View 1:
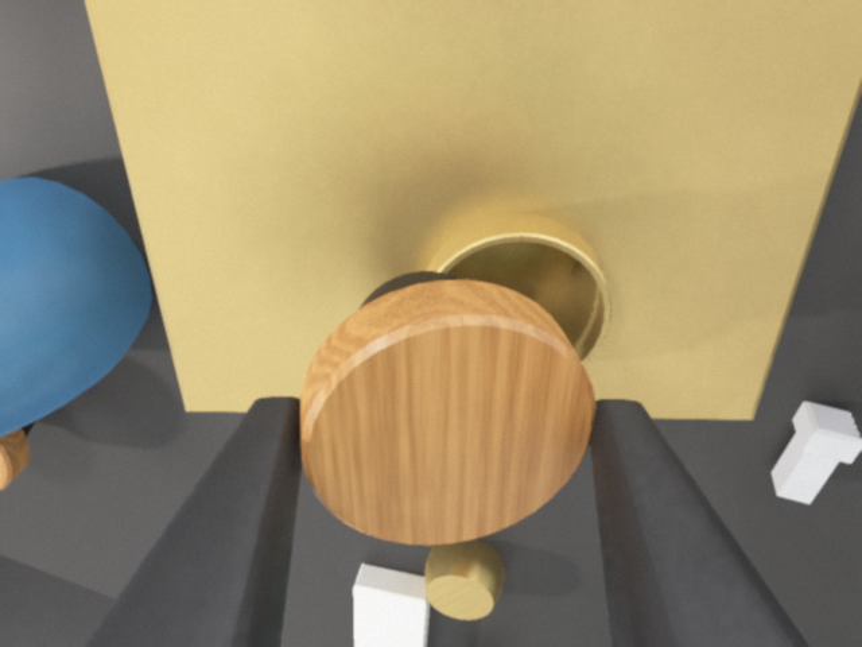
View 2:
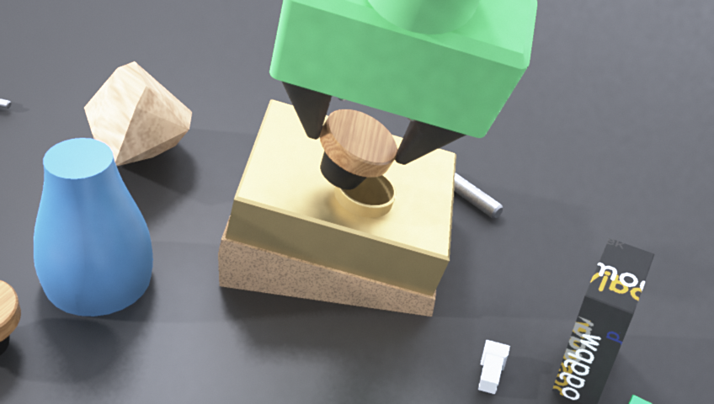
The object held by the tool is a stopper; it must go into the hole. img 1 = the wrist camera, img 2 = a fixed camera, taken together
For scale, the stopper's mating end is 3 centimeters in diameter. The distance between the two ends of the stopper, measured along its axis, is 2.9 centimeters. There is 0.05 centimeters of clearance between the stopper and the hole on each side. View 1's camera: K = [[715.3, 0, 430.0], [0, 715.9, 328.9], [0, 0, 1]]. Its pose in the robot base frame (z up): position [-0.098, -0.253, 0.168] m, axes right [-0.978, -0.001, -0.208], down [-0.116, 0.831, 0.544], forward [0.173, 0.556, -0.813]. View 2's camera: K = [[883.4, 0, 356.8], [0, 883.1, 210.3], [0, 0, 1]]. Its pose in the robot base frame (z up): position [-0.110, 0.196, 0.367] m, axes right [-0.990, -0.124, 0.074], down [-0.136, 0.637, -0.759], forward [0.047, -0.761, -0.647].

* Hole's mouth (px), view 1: [515, 320]
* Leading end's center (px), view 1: [420, 331]
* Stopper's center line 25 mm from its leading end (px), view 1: [448, 425]
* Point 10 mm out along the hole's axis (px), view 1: [520, 353]
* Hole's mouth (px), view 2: [367, 186]
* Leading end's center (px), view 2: [339, 173]
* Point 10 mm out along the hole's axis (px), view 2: [372, 172]
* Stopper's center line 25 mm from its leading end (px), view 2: [359, 141]
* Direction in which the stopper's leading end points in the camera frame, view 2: [-0.44, 0.66, 0.61]
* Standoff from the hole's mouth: 3 mm
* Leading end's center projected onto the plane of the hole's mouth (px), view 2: [338, 178]
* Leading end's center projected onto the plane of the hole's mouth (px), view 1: [421, 321]
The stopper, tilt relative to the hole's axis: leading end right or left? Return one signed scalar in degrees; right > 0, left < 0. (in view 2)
-11
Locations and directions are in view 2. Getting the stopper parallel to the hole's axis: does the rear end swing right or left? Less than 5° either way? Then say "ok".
Left
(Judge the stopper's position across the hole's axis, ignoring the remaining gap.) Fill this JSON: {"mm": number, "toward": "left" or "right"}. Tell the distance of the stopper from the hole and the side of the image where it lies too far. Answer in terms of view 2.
{"mm": 17, "toward": "left"}
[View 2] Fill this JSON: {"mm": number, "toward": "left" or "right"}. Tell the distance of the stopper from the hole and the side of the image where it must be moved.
{"mm": 17, "toward": "right"}
